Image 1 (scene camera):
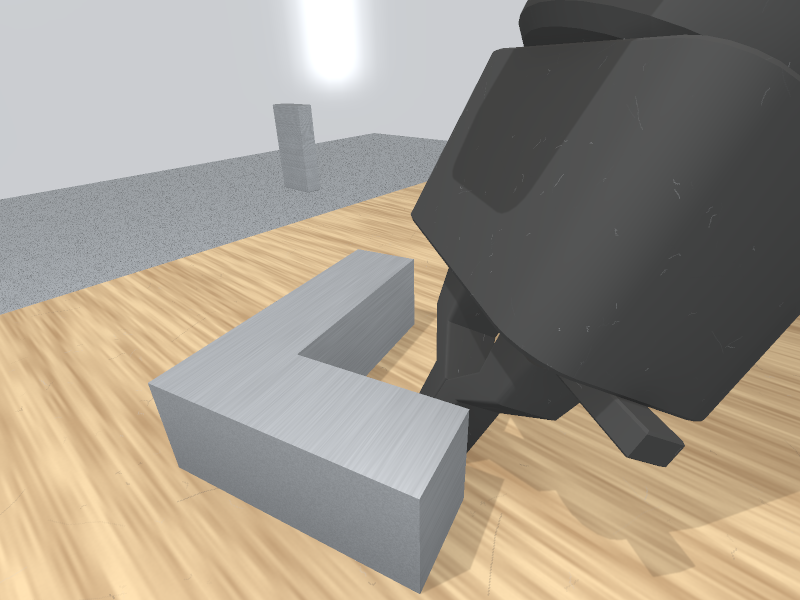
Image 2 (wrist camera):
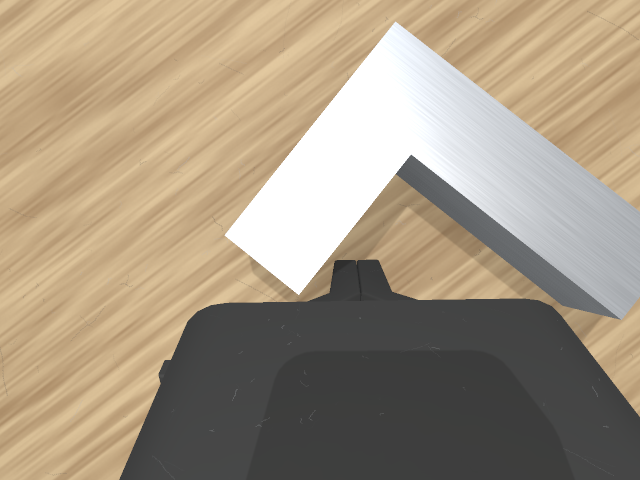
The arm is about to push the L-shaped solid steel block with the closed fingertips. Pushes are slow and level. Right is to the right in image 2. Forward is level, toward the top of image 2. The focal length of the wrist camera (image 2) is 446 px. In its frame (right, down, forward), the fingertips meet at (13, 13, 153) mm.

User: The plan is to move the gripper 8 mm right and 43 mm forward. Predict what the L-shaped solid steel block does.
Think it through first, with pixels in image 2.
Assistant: The push goes from (356, 279) to (378, 153).
In image 2, it goes mostly up.
The center of mass is at (430, 185). Projected to the push's height, it's at (424, 189).
The push's line passes left of the center of mass.
Pushing up, left of the center of mass, turns it clockwise.
Answer: It slides, and turns clockwise by about 25° (seen from above).
